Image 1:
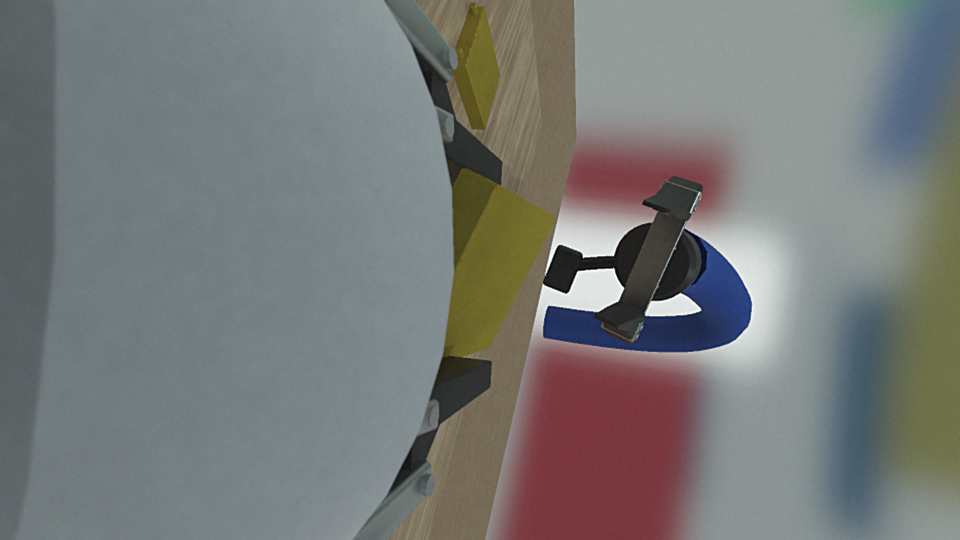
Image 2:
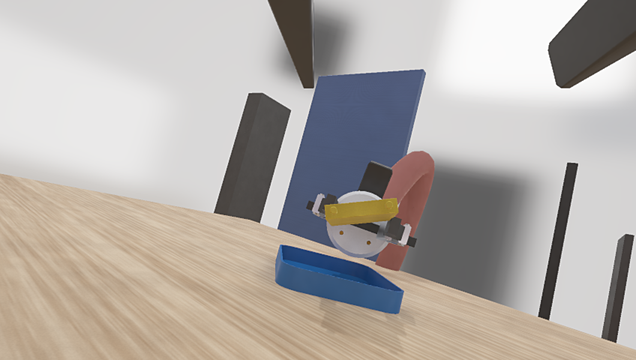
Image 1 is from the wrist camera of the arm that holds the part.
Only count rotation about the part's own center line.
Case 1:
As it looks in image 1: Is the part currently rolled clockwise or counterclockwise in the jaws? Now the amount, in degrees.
25 degrees clockwise
